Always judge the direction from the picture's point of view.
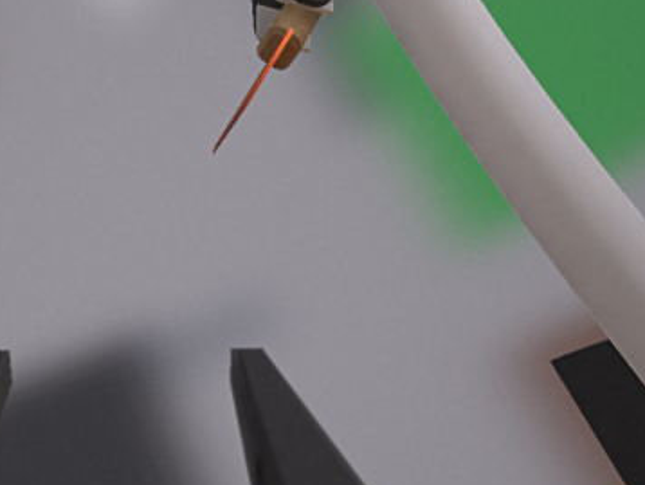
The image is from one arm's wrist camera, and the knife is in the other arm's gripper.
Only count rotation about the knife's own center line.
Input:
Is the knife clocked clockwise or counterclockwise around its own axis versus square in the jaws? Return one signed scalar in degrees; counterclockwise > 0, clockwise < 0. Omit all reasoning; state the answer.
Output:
-4

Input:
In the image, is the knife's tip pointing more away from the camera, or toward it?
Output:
toward
